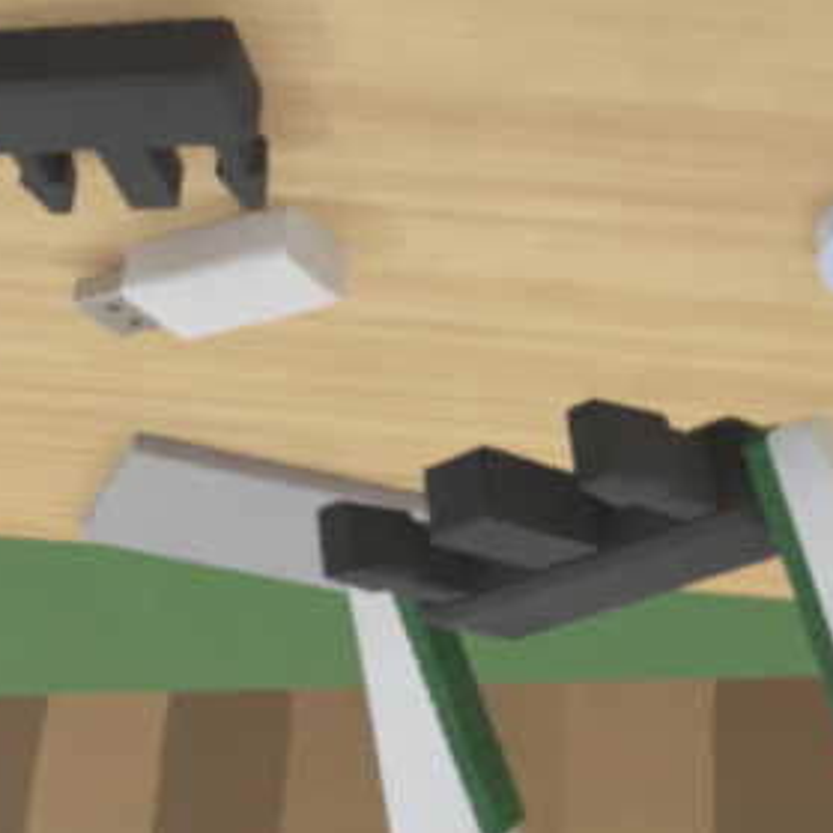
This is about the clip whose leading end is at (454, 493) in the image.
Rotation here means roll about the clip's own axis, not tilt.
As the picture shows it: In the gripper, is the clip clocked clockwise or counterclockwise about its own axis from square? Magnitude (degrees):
counterclockwise, 5°

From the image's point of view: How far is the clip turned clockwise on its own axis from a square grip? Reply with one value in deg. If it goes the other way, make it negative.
-5
